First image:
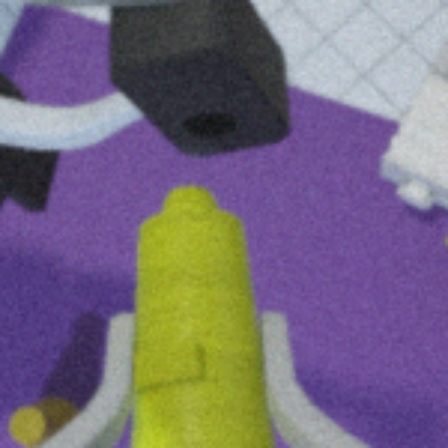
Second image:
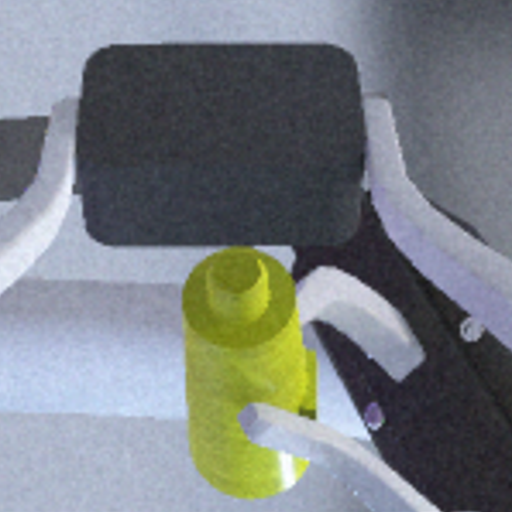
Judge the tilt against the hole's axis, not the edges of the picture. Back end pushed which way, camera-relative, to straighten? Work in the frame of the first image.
Away from the camera.

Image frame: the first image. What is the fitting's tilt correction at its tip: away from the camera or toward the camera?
The tip needs 4.1° toward the camera.

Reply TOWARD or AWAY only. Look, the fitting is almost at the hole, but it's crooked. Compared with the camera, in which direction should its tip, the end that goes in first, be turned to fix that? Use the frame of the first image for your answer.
TOWARD

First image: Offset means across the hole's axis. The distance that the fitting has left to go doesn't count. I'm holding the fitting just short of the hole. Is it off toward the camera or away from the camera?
It's off toward the camera.

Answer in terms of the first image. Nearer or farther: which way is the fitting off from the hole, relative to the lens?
Nearer

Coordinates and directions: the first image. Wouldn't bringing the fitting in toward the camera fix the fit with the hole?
No

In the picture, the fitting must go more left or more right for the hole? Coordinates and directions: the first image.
More right

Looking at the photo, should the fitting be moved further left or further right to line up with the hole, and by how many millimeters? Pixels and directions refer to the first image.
Further right, 3.8 mm

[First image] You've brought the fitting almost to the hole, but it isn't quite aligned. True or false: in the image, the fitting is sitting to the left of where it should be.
True

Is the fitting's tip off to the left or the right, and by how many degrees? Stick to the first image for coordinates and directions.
The left, 1.5°

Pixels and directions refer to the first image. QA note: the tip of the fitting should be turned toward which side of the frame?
Right

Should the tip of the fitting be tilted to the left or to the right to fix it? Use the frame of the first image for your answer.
The tip should be tilted to the right.
